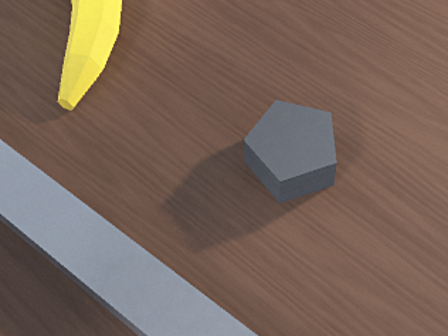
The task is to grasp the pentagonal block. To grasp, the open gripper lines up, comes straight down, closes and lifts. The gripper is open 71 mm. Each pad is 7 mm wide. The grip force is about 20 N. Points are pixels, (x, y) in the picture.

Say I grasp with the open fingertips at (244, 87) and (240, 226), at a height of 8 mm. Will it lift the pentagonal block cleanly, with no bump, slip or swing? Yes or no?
No
